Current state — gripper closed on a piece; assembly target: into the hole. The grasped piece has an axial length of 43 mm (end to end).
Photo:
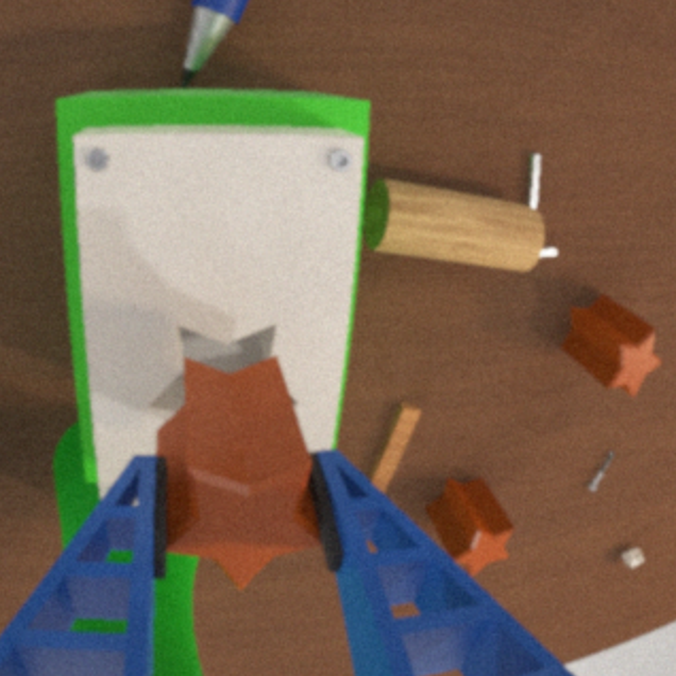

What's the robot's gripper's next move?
It's lined up and straight, so guide it straight in.
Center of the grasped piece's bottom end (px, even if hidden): (228, 407)
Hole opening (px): (224, 384)
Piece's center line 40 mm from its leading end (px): (244, 521)
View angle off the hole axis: 30.2°
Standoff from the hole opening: 11 mm
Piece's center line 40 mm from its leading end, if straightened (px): (243, 521)
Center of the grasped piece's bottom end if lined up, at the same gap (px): (228, 407)
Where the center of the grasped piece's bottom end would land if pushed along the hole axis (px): (224, 385)
